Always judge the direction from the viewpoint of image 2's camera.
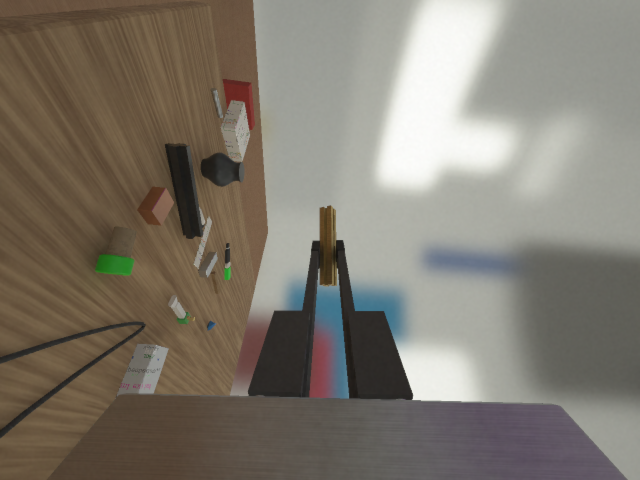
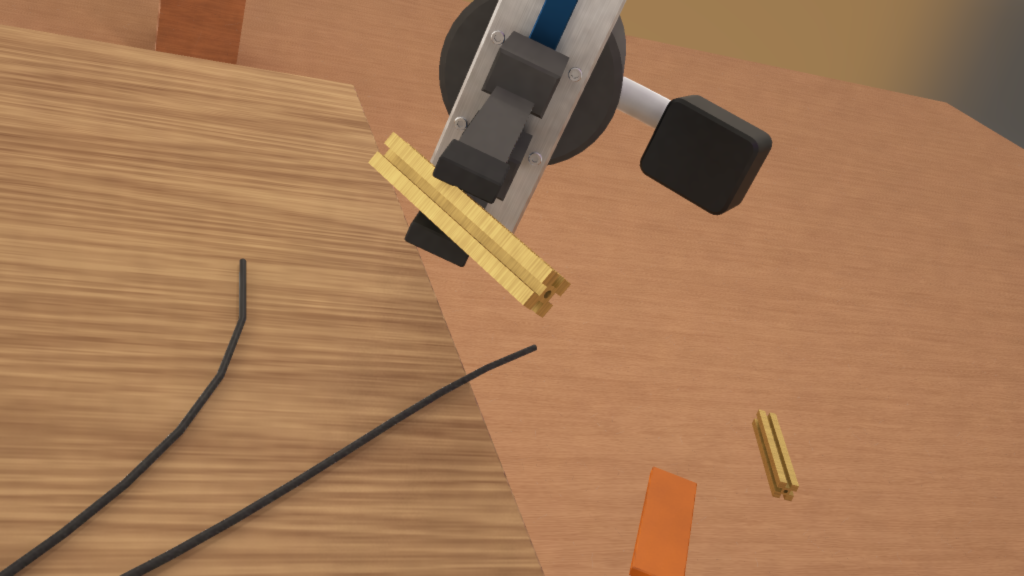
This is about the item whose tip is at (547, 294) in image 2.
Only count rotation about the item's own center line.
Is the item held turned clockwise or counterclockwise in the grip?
Clockwise
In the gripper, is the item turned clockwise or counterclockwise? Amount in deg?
Clockwise, 23.7 degrees
